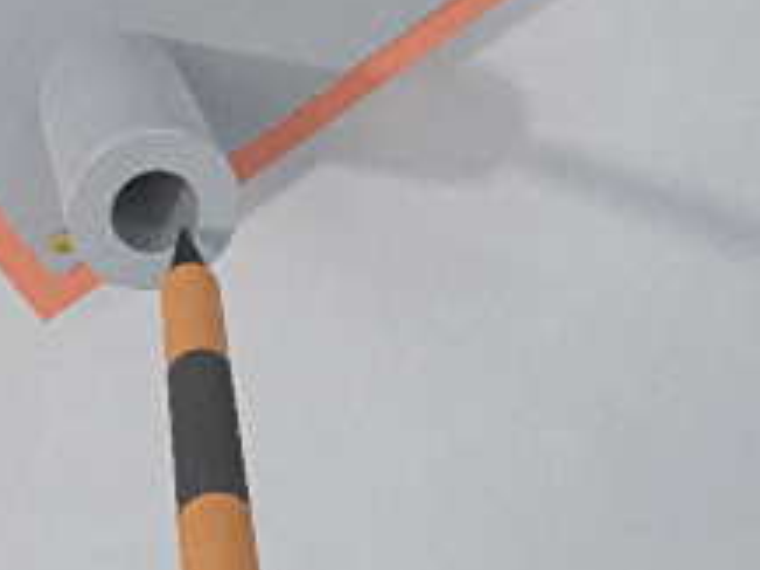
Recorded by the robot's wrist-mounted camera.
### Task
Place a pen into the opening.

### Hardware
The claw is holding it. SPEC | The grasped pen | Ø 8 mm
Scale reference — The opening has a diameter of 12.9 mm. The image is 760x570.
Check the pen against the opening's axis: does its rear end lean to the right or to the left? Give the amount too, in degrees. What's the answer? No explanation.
left, 9°

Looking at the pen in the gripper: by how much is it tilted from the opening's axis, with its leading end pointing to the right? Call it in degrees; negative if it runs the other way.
9

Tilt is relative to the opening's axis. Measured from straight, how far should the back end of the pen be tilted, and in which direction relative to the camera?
4°, toward the camera

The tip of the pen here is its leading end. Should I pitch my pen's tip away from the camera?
Yes.

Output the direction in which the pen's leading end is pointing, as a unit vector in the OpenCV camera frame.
[-0.11, -0.40, 0.91]

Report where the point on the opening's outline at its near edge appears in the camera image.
(139, 173)

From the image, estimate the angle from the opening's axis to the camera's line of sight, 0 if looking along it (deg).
26°

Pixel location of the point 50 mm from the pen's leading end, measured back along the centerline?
(209, 466)

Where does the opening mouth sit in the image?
(155, 211)

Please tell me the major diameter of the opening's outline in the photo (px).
91 px

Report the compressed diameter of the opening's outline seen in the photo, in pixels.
81 px

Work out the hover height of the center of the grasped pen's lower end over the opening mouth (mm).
0 mm

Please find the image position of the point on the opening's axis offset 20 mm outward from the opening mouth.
(179, 274)

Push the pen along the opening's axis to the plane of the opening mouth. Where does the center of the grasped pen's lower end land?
(183, 227)

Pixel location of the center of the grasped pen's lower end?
(183, 228)

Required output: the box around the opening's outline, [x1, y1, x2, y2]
[110, 170, 199, 253]

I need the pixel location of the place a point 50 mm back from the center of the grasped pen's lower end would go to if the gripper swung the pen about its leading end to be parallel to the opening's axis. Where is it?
(261, 416)

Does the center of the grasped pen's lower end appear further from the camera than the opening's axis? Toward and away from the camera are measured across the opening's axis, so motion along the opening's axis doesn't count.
yes

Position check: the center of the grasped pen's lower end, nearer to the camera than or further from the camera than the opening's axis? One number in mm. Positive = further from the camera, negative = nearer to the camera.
4

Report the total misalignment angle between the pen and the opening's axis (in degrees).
10°
